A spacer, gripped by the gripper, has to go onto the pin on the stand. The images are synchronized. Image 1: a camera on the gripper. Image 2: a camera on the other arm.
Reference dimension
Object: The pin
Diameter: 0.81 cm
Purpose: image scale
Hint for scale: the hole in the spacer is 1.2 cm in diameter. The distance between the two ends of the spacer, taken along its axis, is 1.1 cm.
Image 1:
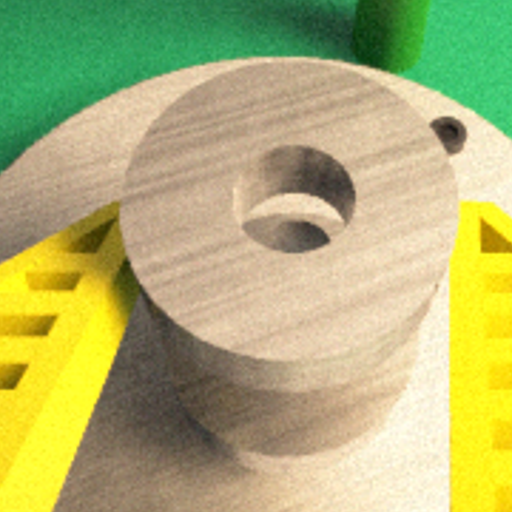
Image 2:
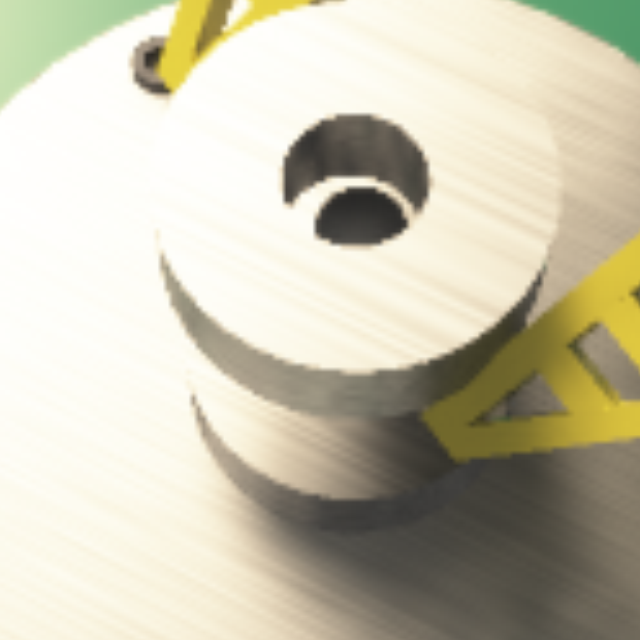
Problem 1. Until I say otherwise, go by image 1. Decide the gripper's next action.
It's lined up and straight, so guide it straight on.
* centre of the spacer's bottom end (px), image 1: (293, 242)
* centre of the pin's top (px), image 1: (296, 253)
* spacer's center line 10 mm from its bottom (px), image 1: (294, 200)
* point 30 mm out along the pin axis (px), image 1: (300, 103)
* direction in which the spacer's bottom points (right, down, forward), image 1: [-0.15, 0.50, 0.86]
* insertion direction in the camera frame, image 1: [-0.15, 0.50, 0.86]
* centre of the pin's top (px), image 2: (361, 228)
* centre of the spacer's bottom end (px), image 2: (352, 239)
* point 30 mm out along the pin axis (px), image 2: (374, 37)
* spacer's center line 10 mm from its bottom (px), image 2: (355, 183)
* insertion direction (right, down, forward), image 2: [-0.01, 0.36, 0.93]
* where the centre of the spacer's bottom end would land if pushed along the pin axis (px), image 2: (352, 239)
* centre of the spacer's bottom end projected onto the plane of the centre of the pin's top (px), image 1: (293, 242)
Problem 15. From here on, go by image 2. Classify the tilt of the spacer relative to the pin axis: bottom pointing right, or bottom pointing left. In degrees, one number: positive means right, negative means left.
0
